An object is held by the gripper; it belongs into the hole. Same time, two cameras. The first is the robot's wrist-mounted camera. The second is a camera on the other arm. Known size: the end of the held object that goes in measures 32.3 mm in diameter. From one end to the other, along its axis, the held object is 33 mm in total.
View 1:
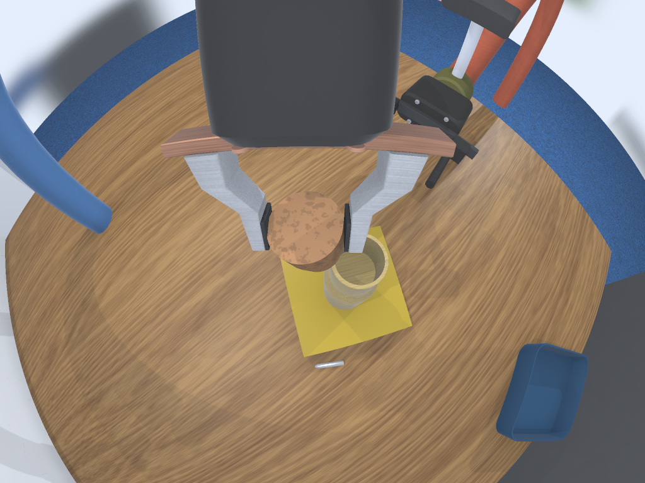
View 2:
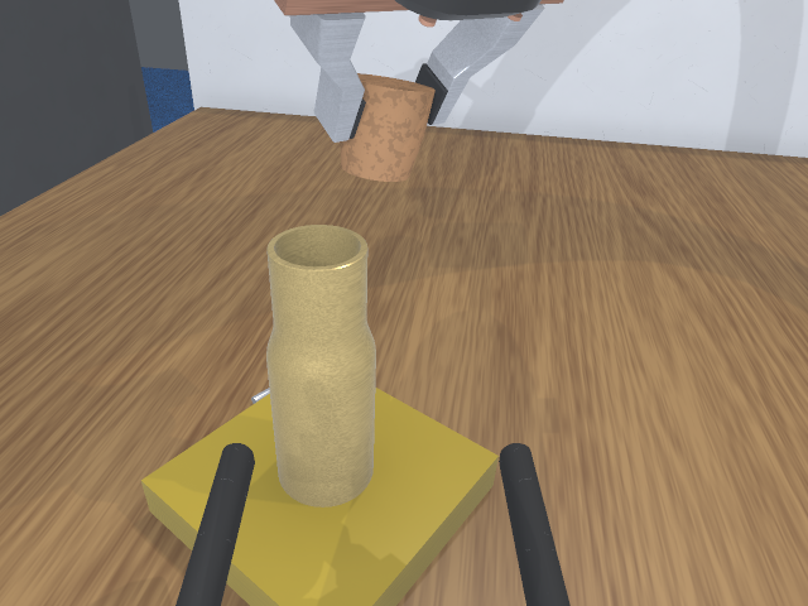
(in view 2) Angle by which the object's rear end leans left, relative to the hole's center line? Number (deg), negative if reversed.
-8
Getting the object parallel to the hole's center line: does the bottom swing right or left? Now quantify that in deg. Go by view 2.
right, 8 degrees
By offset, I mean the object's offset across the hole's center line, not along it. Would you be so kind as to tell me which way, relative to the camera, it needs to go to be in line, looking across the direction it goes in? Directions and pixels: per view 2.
Toward the camera
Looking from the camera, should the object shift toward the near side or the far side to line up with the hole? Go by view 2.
Near side
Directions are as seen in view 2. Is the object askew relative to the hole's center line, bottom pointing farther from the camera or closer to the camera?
closer
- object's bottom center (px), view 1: (317, 248)
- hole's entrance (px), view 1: (360, 259)
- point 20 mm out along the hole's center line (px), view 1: (364, 250)
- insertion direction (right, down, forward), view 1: [0.01, 0.33, 0.94]
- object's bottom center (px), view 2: (375, 171)
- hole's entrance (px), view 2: (317, 245)
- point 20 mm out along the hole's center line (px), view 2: (315, 197)
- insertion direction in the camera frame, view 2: [-0.03, 0.85, 0.53]
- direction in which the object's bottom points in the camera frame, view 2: [-0.16, 0.89, 0.44]
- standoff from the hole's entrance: 24.6 mm
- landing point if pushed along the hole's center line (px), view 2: (374, 229)
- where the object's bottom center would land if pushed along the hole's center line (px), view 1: (318, 260)
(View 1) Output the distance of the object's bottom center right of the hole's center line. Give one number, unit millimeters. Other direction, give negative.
-26.2
